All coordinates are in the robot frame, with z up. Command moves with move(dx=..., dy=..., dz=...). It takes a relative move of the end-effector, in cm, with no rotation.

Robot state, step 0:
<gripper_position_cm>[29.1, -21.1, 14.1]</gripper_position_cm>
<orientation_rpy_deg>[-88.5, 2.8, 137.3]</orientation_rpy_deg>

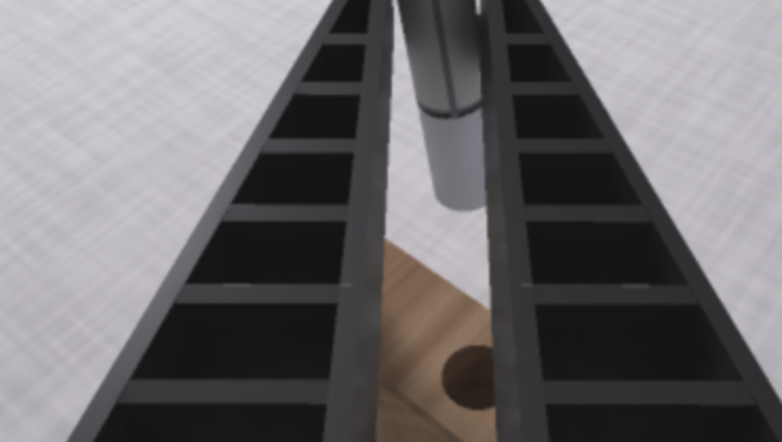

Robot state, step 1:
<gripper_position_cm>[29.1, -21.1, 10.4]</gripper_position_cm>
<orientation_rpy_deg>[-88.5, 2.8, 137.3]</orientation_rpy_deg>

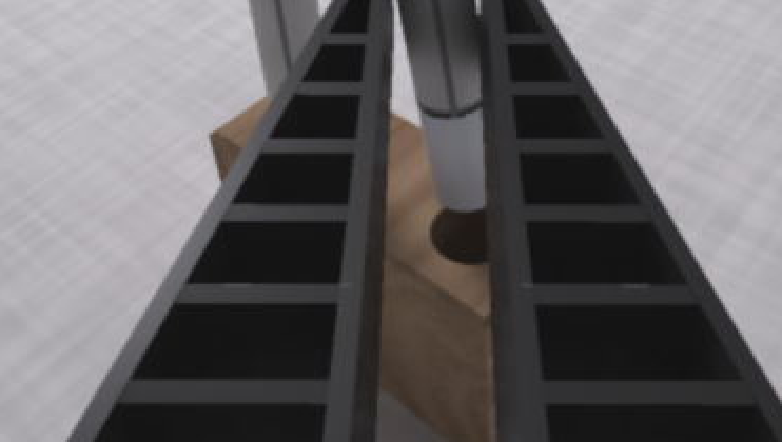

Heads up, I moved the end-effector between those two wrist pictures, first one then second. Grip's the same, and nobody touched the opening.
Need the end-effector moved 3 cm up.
move(dx=0.0, dy=0.0, dz=3.0)
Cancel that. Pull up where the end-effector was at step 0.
[29.1, -21.1, 14.1]
